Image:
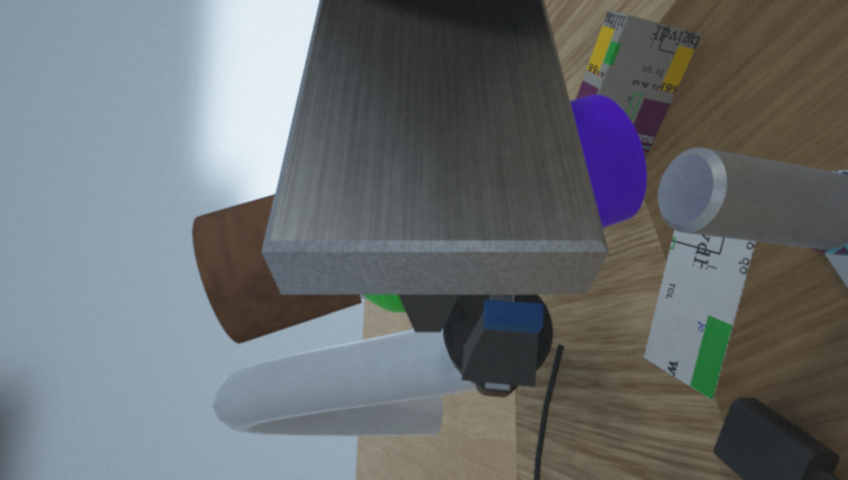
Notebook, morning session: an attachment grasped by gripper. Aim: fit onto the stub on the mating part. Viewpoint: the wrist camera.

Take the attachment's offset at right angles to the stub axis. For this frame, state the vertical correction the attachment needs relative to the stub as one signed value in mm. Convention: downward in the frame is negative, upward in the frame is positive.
-4.6 mm

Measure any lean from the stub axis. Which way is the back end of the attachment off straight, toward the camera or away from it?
Away from the camera, by 2°.

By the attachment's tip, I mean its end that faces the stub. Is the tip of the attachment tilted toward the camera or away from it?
toward

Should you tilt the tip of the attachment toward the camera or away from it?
away

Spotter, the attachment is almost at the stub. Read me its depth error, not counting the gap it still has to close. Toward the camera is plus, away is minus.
-3.9 mm

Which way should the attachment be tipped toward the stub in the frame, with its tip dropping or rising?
dropping

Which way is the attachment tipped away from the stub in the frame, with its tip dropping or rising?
rising
